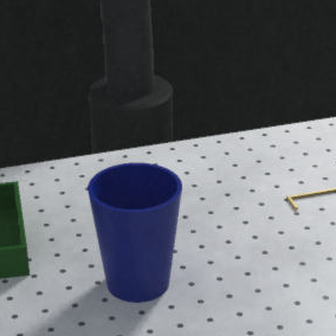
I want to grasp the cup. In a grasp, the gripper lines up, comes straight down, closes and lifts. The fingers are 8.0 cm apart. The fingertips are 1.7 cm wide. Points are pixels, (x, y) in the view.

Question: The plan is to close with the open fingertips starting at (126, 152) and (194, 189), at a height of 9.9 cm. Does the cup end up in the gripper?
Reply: No
